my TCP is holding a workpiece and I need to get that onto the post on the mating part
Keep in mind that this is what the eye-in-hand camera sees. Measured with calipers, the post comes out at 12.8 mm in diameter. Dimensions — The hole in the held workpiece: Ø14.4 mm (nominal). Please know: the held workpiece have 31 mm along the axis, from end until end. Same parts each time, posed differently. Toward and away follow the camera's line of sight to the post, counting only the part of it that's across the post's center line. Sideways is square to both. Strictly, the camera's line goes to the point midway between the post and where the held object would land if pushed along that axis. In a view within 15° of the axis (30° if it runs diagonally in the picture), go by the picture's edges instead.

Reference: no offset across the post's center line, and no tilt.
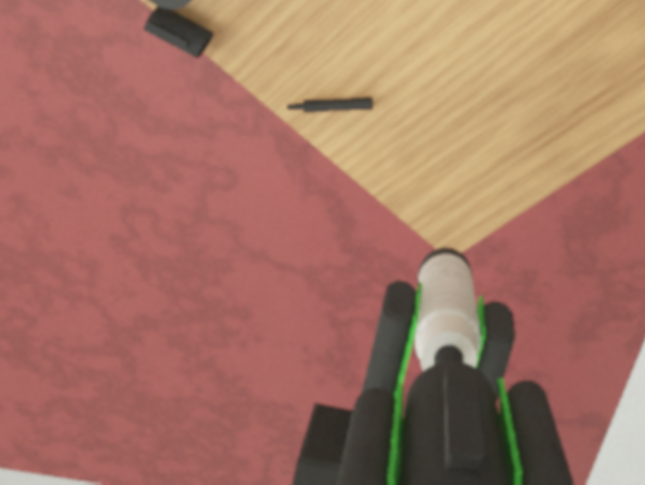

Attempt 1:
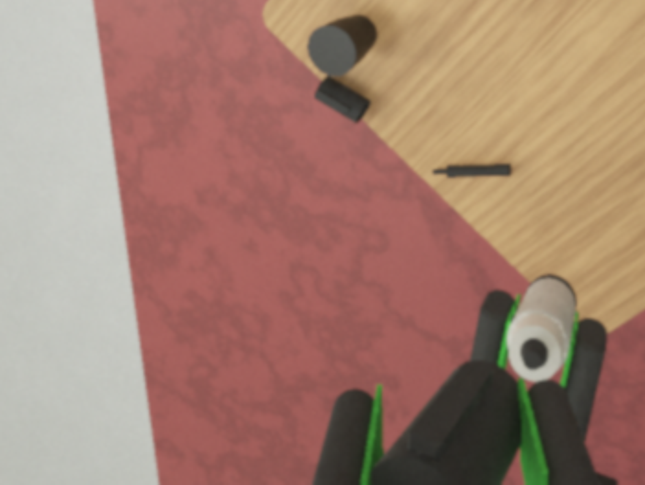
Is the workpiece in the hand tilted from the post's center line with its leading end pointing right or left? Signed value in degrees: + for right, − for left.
6
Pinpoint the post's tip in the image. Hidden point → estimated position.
(531, 360)

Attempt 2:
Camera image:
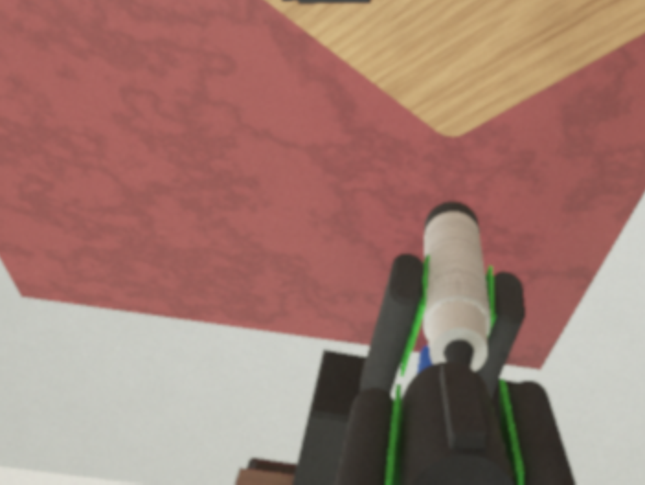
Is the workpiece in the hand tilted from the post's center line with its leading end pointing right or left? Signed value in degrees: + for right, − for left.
-3
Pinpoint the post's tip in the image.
(459, 371)

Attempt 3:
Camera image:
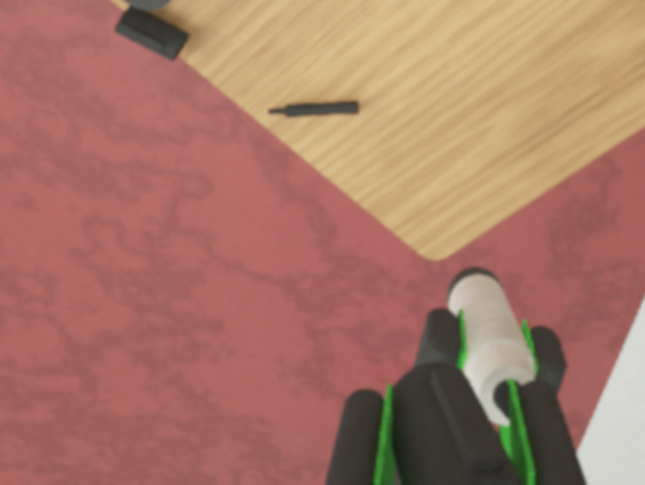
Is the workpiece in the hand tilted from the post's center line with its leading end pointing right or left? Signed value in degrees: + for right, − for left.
-9
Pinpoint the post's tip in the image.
(513, 410)

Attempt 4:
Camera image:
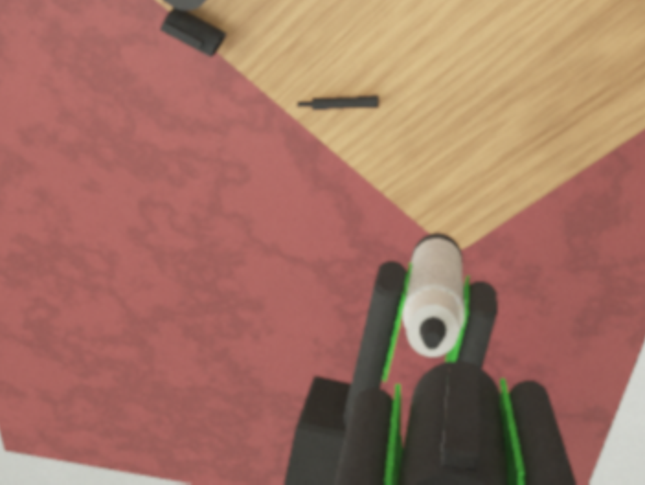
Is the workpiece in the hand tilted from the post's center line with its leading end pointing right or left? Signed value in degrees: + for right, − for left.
2
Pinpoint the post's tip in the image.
(432, 341)

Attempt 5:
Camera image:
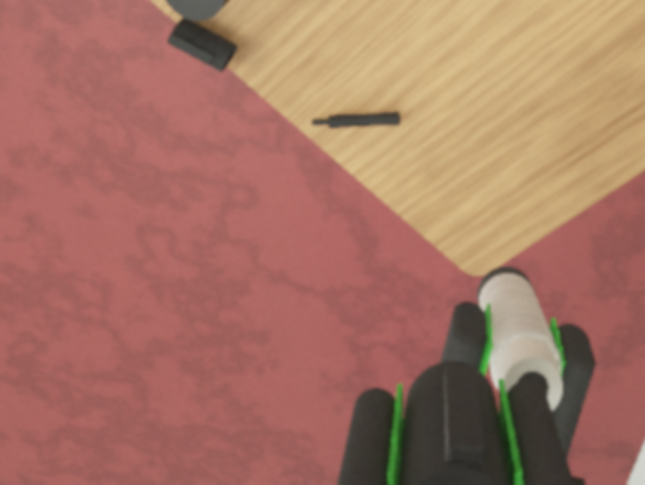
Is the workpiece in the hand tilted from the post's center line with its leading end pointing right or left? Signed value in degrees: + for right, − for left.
0
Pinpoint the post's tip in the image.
(536, 402)

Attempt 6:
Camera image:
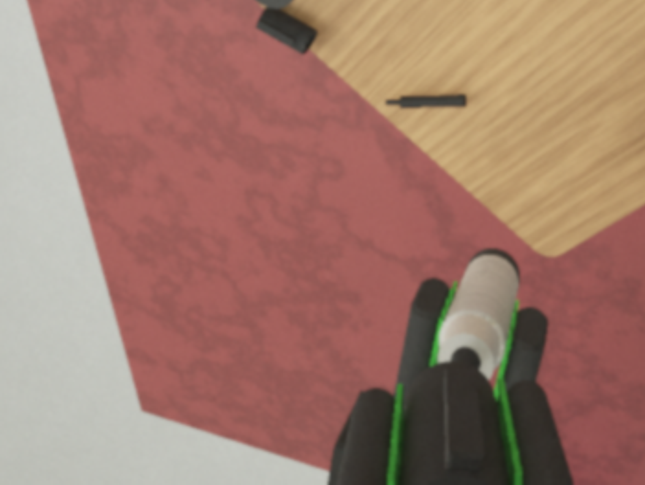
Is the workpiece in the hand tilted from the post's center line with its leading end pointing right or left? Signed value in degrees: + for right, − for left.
-11
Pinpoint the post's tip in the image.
(461, 375)
